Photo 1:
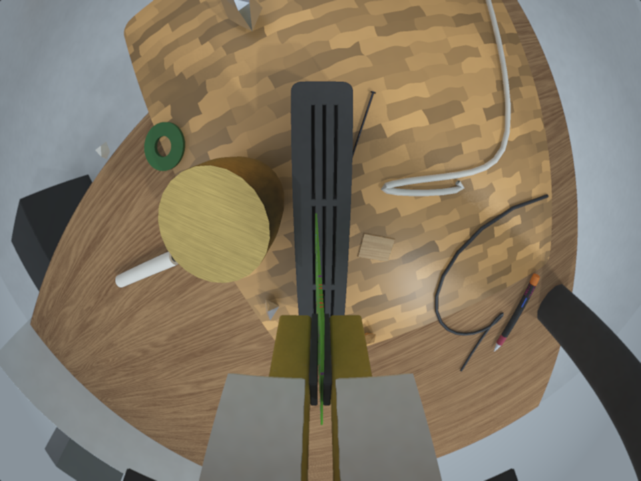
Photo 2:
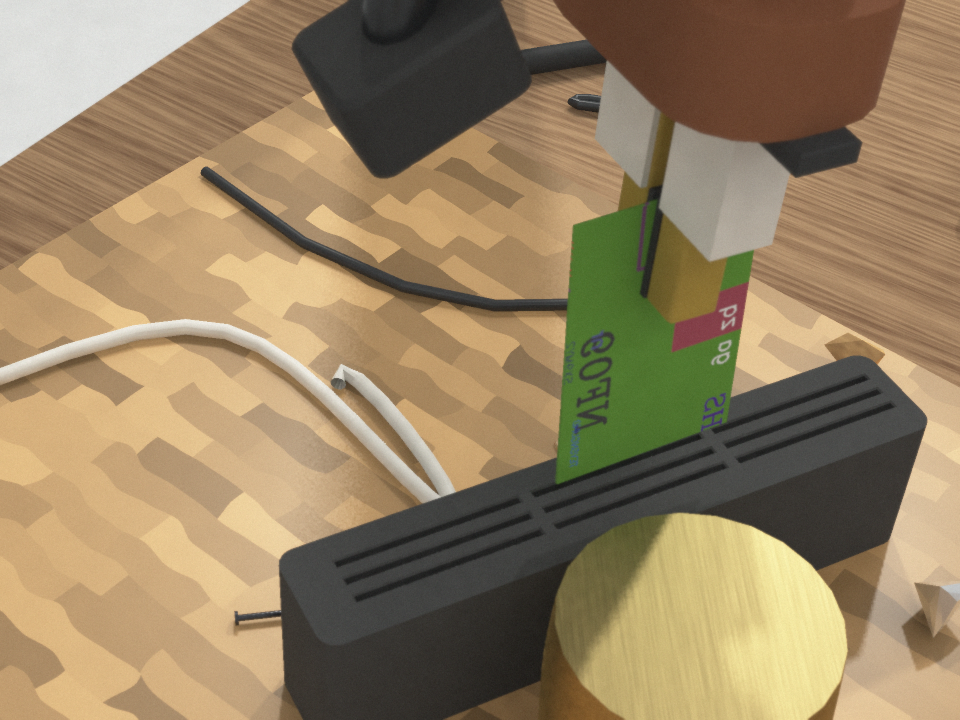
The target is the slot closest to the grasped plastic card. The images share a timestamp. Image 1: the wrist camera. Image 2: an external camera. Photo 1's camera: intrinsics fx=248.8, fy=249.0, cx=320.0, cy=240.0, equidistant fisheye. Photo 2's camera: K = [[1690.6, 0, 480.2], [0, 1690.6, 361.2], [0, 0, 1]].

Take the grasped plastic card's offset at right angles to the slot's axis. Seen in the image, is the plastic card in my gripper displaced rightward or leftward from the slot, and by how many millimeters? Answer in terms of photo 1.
Rightward, 1.9 mm
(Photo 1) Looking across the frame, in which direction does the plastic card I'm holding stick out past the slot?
To the right.
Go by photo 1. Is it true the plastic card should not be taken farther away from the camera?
No
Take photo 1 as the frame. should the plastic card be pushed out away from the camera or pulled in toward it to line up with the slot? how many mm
pushed out away from the camera, 0.9 mm
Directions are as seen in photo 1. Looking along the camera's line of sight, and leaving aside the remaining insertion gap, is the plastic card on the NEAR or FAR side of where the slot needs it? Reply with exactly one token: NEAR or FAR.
NEAR
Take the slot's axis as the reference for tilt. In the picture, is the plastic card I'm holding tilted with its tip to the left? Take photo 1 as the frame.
Yes
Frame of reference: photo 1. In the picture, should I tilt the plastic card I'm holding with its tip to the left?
No
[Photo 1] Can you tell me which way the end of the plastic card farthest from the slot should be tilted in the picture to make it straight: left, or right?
Left
